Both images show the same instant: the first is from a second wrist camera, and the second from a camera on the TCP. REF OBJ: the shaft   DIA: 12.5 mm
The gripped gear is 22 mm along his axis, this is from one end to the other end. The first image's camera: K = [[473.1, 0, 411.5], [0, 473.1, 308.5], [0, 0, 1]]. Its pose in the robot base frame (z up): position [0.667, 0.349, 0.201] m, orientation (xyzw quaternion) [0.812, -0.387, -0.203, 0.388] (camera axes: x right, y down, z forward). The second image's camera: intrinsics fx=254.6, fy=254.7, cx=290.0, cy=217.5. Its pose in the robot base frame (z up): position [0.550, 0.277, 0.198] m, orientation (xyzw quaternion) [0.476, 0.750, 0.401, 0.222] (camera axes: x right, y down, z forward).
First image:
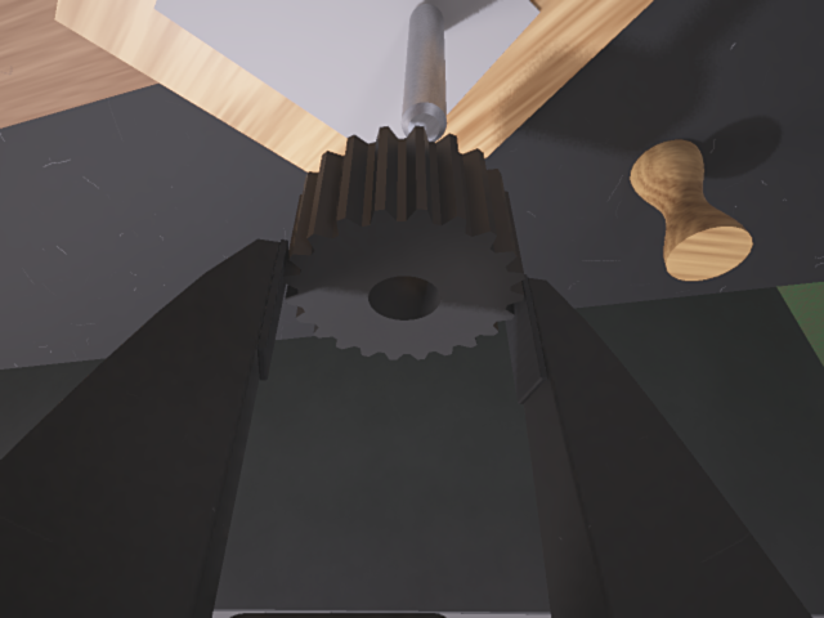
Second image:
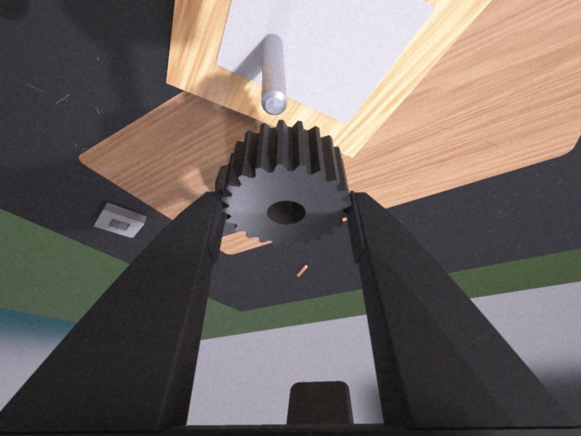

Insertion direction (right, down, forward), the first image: [0.03, -0.79, 0.62]
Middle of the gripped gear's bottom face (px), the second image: [286, 169]
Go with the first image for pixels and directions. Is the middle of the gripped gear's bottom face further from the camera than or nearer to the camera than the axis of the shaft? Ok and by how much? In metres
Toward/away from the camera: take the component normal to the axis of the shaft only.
Nearer, 0.0034 m
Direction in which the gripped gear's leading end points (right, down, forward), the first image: [-0.01, -0.80, 0.60]
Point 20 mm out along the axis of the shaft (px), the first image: [422, 173]
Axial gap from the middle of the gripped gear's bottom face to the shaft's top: 0.0408 m
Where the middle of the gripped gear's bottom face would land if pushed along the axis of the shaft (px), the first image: [410, 115]
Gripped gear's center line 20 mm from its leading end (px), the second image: [286, 209]
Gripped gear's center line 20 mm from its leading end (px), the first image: [404, 293]
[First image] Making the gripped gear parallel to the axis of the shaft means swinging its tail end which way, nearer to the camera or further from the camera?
Nearer
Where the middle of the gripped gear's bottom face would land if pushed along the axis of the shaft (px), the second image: [283, 110]
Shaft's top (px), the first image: [424, 128]
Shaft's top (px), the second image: [274, 105]
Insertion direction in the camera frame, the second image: [-0.05, -0.81, 0.58]
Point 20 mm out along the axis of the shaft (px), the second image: [274, 131]
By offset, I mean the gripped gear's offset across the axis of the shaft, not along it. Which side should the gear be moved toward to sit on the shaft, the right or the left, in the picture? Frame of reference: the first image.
right
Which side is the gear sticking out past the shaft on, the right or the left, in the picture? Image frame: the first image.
left
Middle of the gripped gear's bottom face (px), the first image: [404, 219]
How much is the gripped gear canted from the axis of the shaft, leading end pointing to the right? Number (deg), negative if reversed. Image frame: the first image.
-2.1
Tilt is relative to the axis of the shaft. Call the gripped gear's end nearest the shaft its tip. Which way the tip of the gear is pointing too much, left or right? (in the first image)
It points too much to the left.
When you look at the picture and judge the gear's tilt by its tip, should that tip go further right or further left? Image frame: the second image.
The tip should go further left.
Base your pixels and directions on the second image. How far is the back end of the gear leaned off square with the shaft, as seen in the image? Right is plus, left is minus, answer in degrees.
-2.3°
